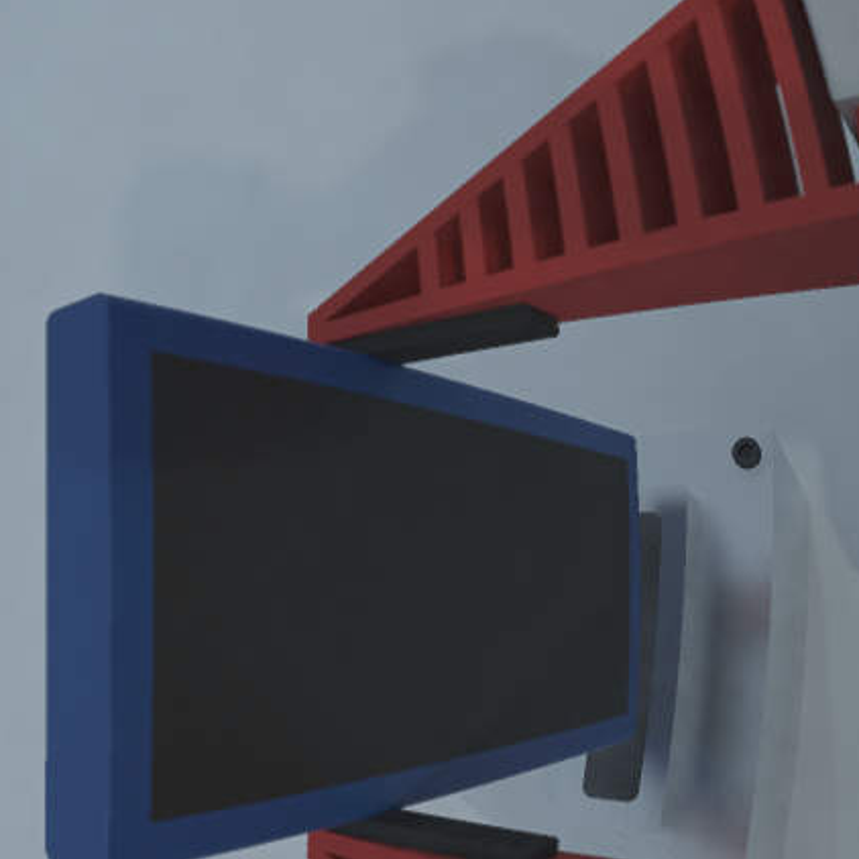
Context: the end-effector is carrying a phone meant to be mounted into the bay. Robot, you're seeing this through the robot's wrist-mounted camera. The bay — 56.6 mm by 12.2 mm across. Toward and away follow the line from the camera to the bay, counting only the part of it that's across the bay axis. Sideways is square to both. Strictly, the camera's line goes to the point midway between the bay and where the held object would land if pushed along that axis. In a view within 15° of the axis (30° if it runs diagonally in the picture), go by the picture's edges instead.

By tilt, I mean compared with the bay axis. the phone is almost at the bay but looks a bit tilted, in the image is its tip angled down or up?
its tip is angled up.

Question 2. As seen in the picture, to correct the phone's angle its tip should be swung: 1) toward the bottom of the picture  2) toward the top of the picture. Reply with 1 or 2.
1

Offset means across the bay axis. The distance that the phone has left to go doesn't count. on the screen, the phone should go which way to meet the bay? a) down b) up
a

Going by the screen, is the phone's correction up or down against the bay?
The correction is down on the screen.

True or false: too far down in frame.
False
